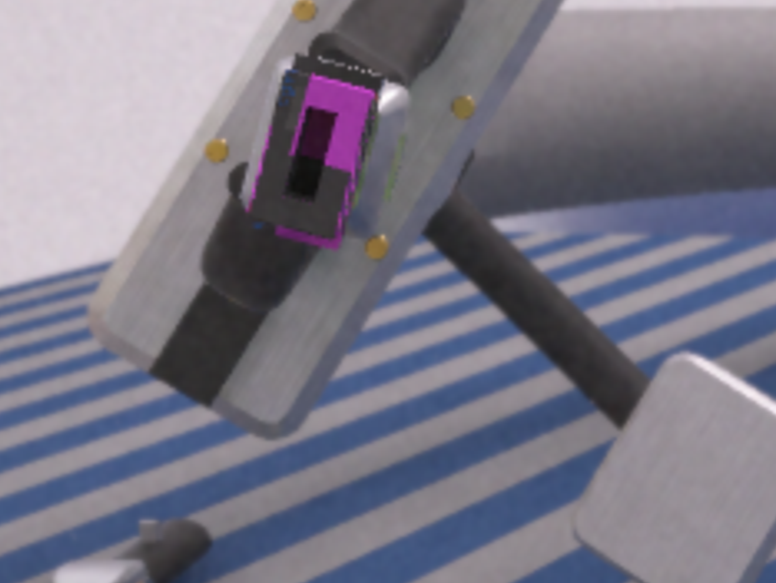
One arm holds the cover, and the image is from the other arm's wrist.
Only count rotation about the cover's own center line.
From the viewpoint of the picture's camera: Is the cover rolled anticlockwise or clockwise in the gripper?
Anticlockwise

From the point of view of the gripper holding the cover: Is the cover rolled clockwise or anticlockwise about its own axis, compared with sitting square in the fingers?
Clockwise

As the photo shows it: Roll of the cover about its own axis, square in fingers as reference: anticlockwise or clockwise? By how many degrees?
Anticlockwise, 17°

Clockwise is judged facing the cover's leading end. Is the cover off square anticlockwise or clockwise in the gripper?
Anticlockwise
